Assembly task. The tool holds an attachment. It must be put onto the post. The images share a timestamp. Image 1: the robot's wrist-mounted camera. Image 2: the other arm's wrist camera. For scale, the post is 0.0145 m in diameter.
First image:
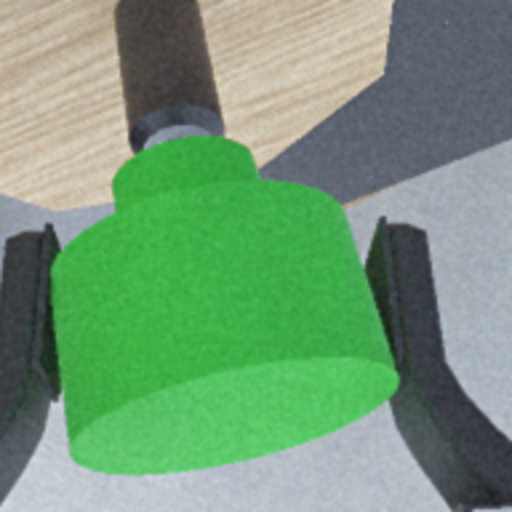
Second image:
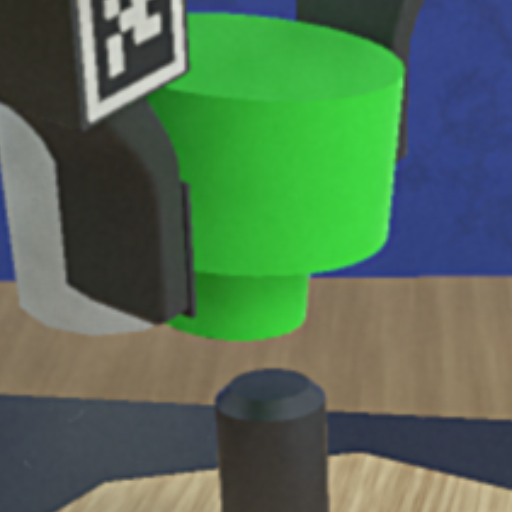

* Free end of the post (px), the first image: (179, 147)
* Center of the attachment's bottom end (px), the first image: (183, 174)
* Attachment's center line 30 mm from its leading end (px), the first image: (230, 392)
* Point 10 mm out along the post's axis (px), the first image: (188, 204)
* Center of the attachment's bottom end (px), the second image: (228, 310)
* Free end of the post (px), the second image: (269, 384)
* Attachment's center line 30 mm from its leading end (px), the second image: (243, 82)
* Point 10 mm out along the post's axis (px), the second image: (265, 311)
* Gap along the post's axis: 9.0 mm
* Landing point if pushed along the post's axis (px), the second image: (232, 375)
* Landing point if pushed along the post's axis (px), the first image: (175, 123)
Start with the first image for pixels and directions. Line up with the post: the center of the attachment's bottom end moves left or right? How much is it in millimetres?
0.0 mm
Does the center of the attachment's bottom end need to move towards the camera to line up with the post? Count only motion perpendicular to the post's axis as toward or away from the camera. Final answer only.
No
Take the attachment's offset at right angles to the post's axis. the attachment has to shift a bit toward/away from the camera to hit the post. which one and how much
away, 5.8 mm
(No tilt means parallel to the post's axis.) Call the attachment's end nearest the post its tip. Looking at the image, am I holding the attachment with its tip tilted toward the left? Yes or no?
Yes
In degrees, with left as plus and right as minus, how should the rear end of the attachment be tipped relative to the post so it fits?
+2.4°
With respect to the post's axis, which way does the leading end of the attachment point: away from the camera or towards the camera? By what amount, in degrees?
Towards, 6.3 degrees
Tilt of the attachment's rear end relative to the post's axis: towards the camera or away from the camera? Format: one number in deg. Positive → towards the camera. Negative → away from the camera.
-6.3
